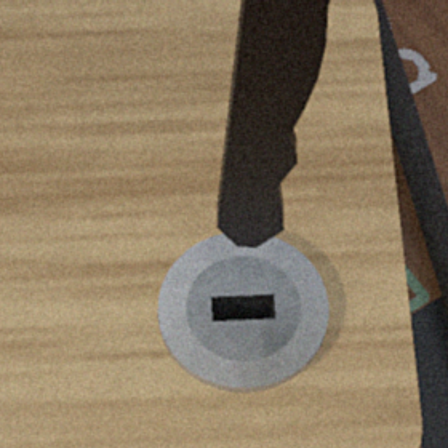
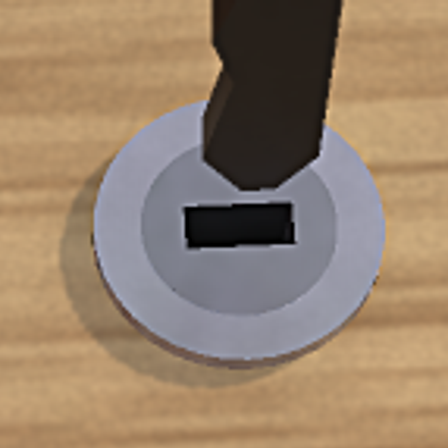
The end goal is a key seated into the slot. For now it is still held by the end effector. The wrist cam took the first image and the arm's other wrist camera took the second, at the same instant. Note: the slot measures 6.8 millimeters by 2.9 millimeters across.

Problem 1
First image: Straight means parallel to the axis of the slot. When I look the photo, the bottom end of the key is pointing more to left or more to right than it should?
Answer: left
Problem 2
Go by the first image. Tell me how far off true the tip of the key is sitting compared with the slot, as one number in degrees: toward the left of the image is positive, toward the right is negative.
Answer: 3°
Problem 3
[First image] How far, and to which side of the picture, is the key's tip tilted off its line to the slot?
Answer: 3° to the left
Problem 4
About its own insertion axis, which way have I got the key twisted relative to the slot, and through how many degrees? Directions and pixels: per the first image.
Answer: Clockwise, through 3 degrees.
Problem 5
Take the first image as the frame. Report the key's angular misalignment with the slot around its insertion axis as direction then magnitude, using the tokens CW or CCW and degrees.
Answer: CW 3
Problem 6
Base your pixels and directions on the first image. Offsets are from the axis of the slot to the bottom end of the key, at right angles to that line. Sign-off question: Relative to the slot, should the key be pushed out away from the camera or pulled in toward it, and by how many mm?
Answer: In toward the camera, 2.4 mm
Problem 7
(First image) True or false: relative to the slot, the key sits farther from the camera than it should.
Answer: True
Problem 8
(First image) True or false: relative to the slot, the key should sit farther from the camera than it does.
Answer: False
